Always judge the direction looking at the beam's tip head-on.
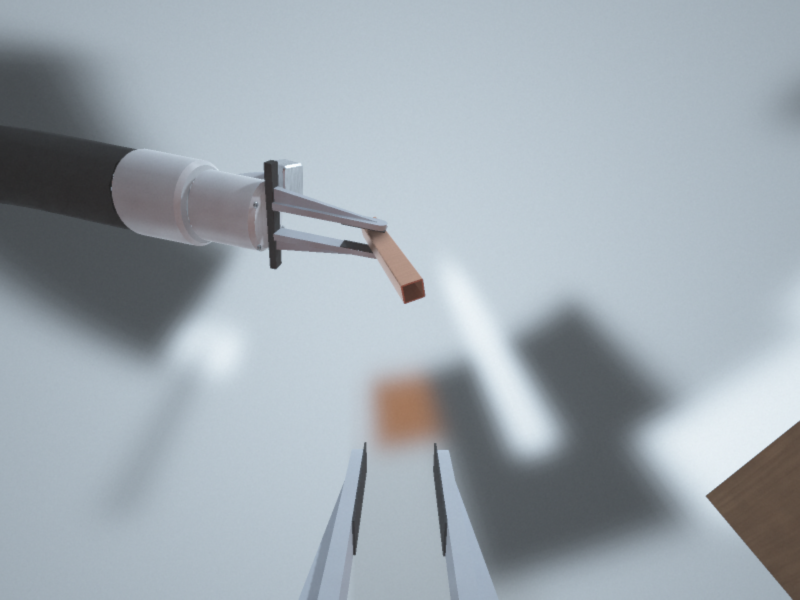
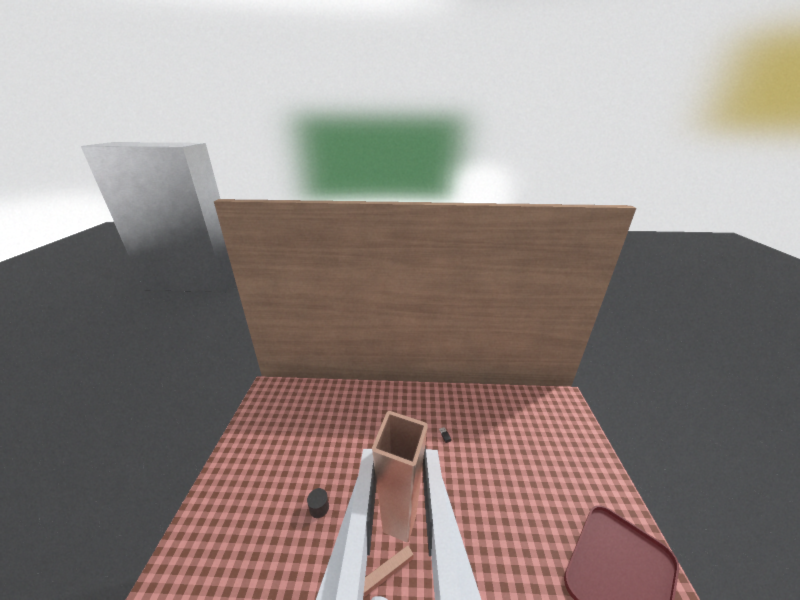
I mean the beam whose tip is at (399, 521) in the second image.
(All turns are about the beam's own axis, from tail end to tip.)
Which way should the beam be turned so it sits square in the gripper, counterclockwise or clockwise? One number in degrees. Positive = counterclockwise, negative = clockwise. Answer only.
-18.9

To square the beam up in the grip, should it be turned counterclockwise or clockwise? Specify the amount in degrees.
Clockwise, 18.9 degrees
